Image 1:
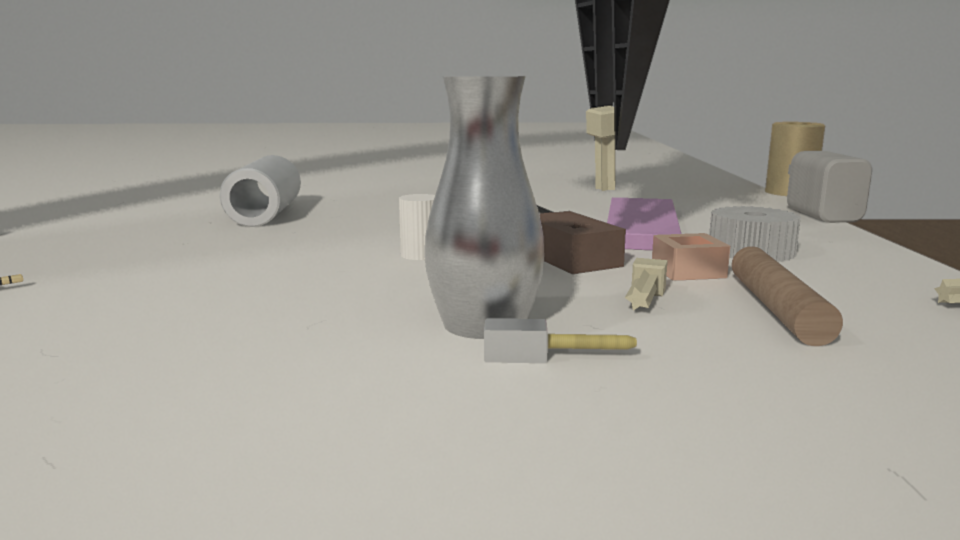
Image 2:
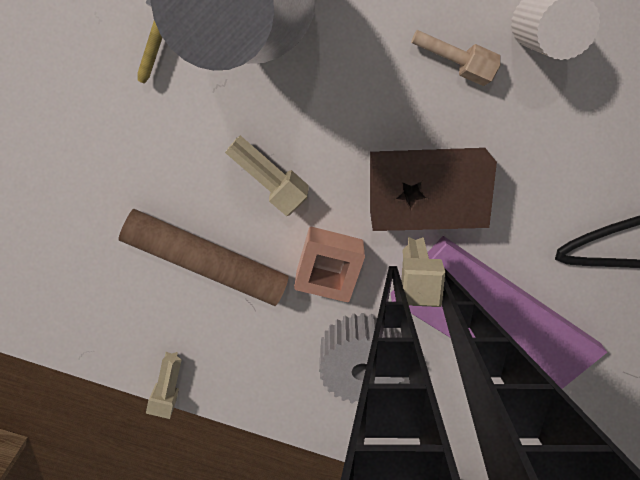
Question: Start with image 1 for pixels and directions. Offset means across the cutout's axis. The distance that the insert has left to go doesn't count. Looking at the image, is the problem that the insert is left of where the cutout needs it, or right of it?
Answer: It's right of it.
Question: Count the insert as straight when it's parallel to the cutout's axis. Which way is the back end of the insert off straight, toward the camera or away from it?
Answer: Toward the camera, by 6°.
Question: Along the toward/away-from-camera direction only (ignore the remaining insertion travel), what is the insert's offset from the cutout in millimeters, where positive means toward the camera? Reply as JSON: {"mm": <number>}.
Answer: {"mm": -8}
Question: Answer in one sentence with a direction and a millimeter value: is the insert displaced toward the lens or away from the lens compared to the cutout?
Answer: It is displaced 8 mm away from the lens.
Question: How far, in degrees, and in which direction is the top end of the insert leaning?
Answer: 3° to the left
